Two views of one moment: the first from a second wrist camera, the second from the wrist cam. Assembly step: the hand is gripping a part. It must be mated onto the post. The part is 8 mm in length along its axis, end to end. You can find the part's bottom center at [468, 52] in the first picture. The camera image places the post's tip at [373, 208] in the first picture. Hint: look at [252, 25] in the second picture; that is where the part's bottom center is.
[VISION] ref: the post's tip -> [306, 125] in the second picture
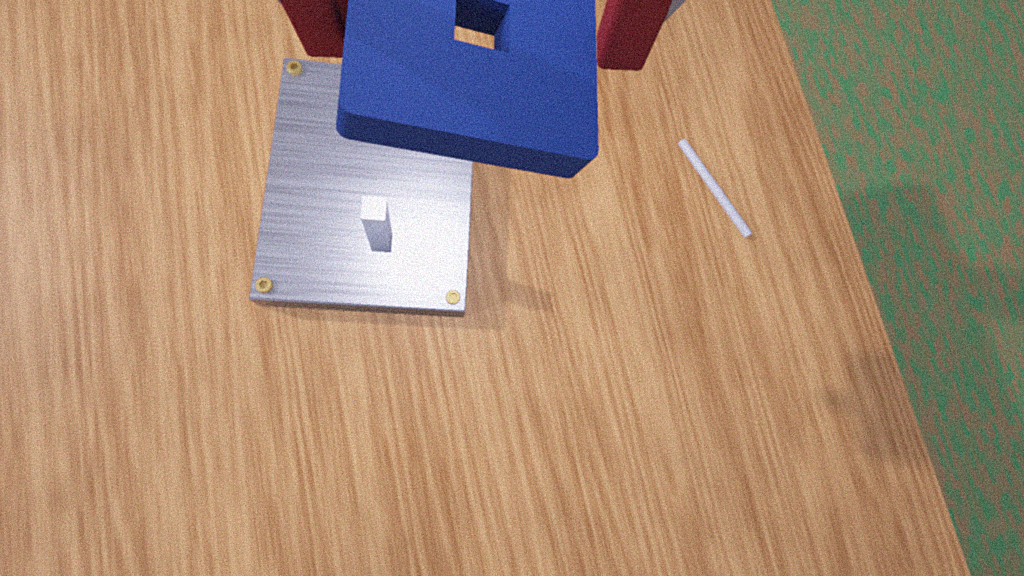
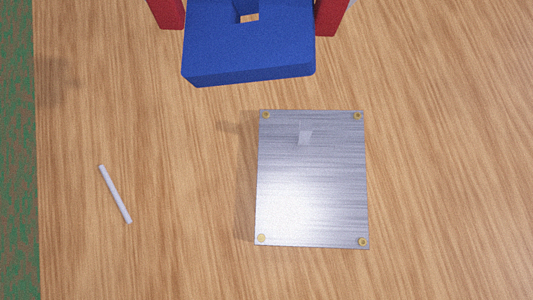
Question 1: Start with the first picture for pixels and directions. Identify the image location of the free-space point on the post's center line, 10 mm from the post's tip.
[370, 196]

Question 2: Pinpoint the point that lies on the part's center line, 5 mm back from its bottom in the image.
[477, 34]

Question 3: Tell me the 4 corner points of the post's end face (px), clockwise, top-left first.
[362, 196], [386, 198], [384, 220], [360, 218]

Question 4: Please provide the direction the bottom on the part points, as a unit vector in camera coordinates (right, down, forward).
[-0.35, 0.21, 0.91]

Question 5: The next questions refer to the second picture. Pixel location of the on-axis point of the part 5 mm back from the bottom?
[248, 16]

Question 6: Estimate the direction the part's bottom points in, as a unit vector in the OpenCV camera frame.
[0.26, 0.21, 0.94]

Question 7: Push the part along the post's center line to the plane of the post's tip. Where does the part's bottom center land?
[268, 117]

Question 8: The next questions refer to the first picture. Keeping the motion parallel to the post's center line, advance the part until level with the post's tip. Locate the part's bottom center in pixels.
[447, 227]

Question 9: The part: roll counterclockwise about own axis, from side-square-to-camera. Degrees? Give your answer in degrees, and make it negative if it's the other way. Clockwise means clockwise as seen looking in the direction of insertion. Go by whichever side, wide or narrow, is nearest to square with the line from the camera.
19.0

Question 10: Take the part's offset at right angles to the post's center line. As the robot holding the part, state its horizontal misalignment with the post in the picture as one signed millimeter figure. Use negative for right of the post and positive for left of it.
-24.1 mm

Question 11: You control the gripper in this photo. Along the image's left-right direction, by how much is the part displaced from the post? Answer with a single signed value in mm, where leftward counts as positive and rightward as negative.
-24.1 mm

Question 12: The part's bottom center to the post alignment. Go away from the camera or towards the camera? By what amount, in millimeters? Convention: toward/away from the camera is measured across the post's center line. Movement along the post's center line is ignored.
away, 8.2 mm

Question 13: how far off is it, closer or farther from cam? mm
closer, 8.2 mm

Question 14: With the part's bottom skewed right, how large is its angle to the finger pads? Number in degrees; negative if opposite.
-17.8
